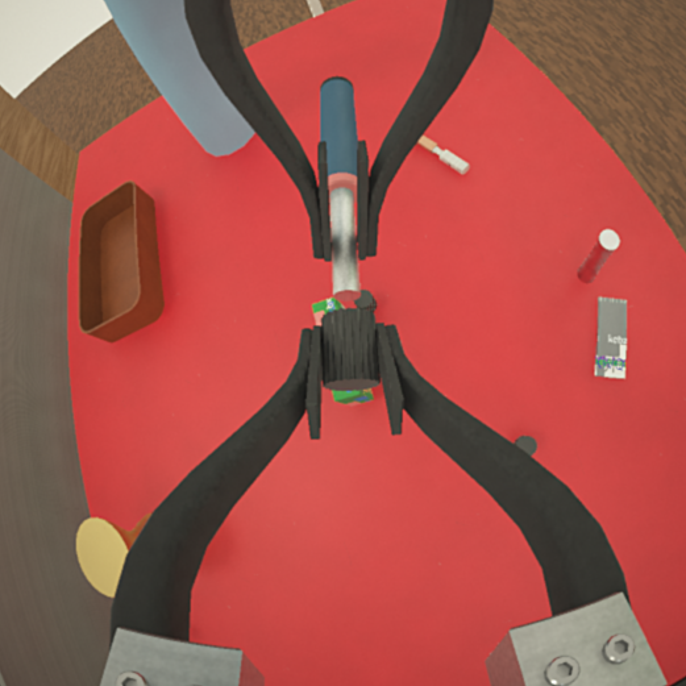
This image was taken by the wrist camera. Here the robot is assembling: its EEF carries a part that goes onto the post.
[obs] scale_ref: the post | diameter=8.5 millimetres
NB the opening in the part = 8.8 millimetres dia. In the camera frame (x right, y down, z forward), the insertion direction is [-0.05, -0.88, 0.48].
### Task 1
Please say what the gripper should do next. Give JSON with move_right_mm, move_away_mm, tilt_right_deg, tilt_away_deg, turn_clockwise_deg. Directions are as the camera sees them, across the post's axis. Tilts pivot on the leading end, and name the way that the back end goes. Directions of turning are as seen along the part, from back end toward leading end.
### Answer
{"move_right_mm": 0.0, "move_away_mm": 0.0, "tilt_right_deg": 0, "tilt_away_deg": 0, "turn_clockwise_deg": 0}
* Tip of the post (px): [346, 295]
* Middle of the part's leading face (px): [348, 318]
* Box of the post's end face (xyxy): [333, 289, 360, 301]
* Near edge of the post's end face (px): [346, 289]
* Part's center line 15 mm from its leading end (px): [350, 366]
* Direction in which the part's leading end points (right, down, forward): [-0.05, -0.88, 0.48]
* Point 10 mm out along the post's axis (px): [348, 325]
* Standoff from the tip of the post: 7.5 mm
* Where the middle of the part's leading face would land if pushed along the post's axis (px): [346, 295]
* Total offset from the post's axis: 0.0 mm
